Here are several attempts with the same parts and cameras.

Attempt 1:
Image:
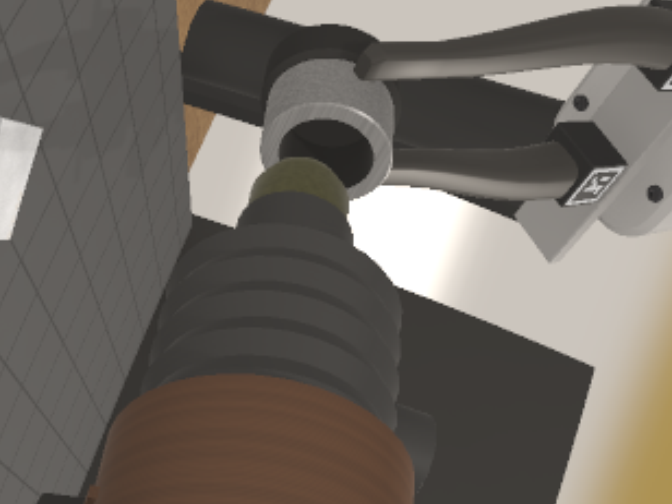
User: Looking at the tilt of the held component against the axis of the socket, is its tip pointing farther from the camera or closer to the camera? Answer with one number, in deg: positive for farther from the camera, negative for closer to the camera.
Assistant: 2
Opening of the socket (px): [326, 156]
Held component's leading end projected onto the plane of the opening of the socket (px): [305, 155]

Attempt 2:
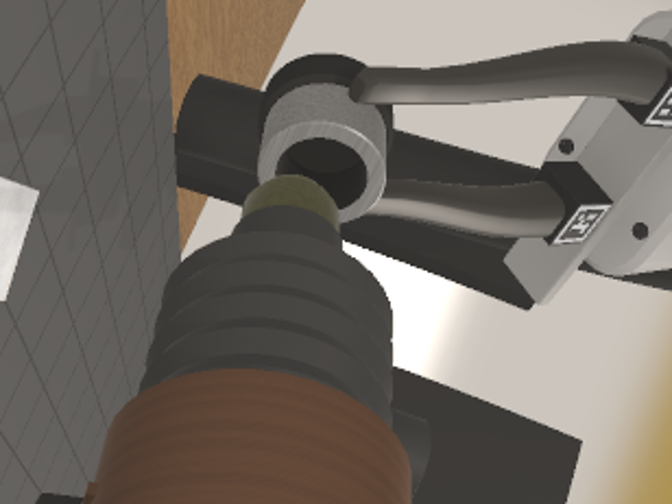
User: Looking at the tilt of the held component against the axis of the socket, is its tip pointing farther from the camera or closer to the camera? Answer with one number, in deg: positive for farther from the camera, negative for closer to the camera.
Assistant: 0
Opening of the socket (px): [321, 175]
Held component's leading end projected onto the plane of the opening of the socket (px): [296, 171]

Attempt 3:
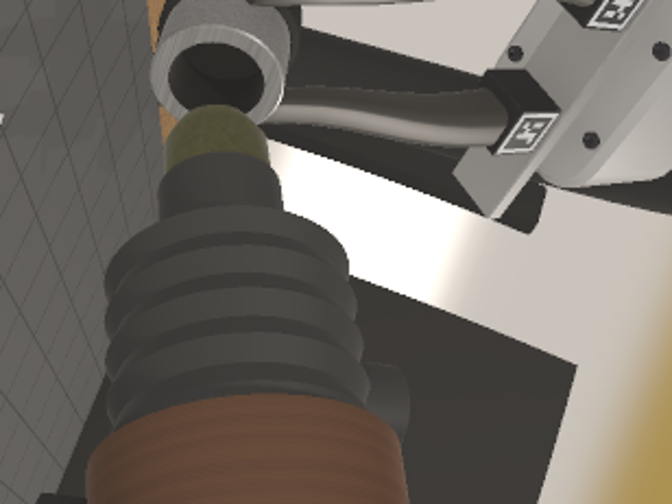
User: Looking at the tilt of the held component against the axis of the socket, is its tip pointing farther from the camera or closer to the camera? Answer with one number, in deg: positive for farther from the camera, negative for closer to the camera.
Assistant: -6
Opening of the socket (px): [216, 81]
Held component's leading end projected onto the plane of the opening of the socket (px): [226, 79]

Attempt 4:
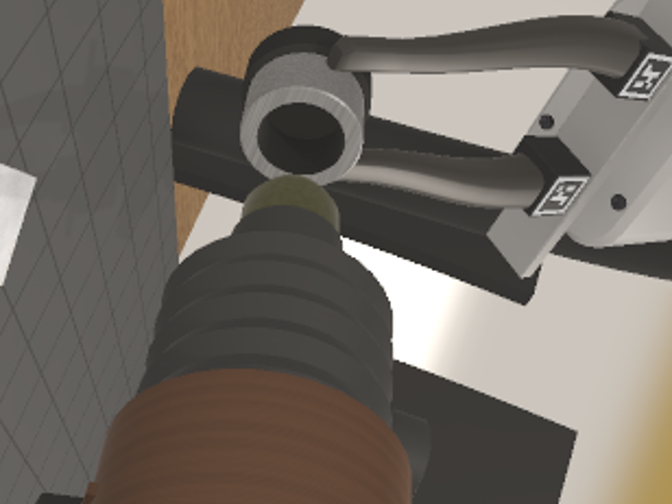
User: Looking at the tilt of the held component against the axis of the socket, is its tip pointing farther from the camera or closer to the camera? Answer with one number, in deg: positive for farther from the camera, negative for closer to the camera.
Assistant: 0
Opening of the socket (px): [300, 139]
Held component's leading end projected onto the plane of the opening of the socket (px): [300, 139]

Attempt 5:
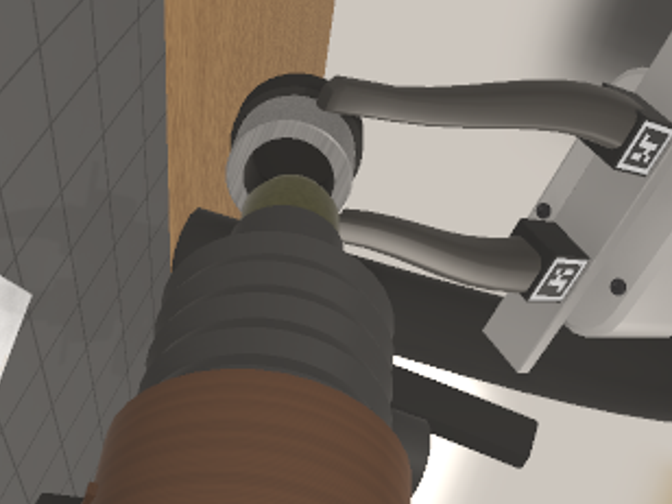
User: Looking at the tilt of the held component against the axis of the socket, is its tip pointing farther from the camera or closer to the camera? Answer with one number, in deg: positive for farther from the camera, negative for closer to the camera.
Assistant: -10
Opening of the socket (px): [288, 179]
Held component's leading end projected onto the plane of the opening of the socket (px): [297, 178]

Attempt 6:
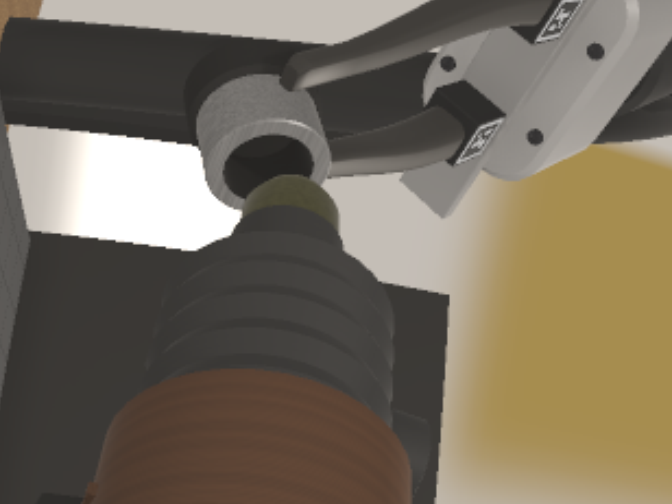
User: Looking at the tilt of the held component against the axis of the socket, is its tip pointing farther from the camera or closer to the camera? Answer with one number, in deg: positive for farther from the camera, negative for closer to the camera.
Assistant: 10
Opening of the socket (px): [268, 169]
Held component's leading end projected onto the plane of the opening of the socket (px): [281, 160]

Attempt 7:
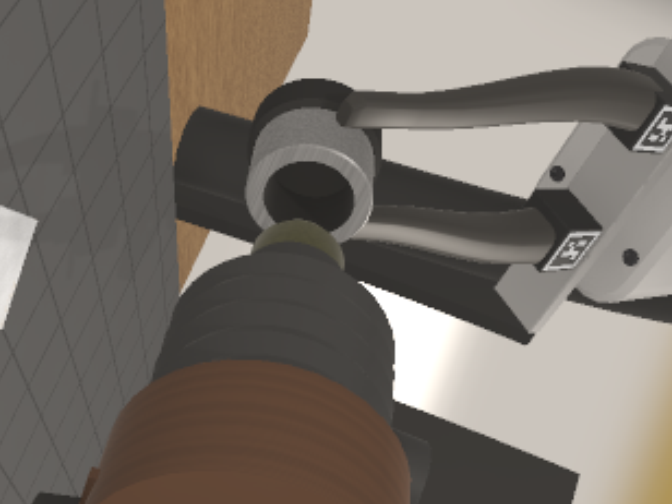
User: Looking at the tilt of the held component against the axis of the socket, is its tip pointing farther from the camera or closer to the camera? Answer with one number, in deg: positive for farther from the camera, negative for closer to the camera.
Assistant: 6
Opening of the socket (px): [308, 199]
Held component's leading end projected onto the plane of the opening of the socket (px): [303, 221]

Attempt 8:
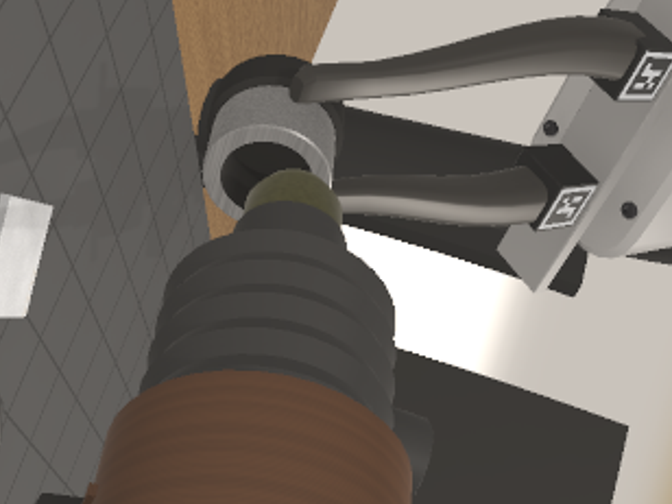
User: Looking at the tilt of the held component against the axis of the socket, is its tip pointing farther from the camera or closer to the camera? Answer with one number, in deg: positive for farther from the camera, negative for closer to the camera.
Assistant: -1
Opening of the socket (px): [266, 179]
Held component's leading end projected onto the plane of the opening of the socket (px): [298, 174]
